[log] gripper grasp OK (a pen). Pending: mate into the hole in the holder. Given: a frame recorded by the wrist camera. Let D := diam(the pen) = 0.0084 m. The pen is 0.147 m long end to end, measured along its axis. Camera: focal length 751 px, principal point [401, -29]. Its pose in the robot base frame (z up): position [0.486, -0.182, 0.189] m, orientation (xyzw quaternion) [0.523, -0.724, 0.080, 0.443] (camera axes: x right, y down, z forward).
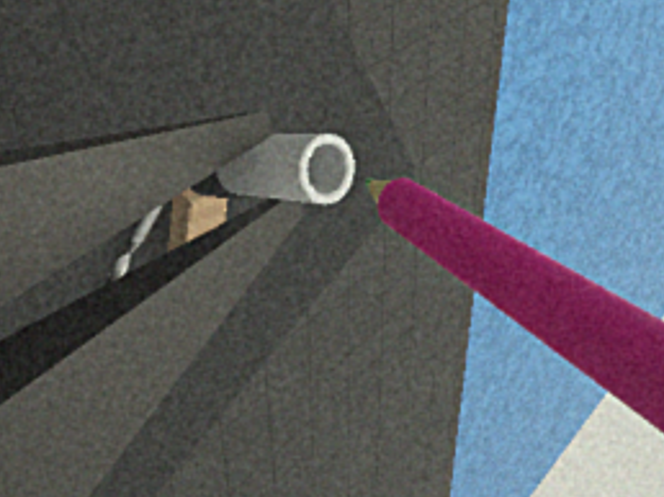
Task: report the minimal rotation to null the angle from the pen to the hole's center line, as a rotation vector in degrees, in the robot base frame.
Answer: [18, -4, -11]
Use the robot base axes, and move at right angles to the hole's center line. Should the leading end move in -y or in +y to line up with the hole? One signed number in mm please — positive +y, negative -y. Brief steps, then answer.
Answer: Move down in the image ≈ -1.9 mm, along [-0.64, 0.62, 0.44]
Move away from the camera ≈ 3.4 mm, along [-0.59, -0.77, 0.23]
y: -1.9 × 0.62 + 3.4 × -0.77 = -3.8 mm
=> -3.8
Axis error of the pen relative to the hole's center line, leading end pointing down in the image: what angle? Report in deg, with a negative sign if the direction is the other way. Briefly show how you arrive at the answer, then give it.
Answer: Leading end at [367, 181]
50 mm back along its center line: [495, 265]
If it were straight, that would be at [589, 199]
The difference has a component of 69.4 px down in the image
At about 7.67 px/mm, that's 69.4 / 7.67 = 9.0 mm
Its back end leans asin(9.0 / 50) = 10° that way, so its leading end points up in the image
=> -10
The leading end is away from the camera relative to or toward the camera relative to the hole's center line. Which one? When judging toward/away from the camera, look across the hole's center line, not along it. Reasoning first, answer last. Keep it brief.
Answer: Leading end at [367, 181], hole at [328, 168]
Gap along the axis ≈ 17.3 mm
Pushed straight in, it lands at [314, 177]
Its miss has a component of 13.1 px toward the camera
Scale that way ≈ 3.82 px/mm
Offset = 13.1 / 3.82 = 3.4 mm
=> toward
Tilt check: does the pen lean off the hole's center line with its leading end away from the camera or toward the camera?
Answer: away
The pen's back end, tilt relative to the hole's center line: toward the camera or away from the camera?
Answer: toward
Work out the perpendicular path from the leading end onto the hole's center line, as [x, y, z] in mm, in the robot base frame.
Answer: [-0.8, -3.9, -0.1]
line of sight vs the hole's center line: 37°
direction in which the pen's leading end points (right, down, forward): [-0.38, 0.04, 0.93]
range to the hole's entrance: 16.6 cm
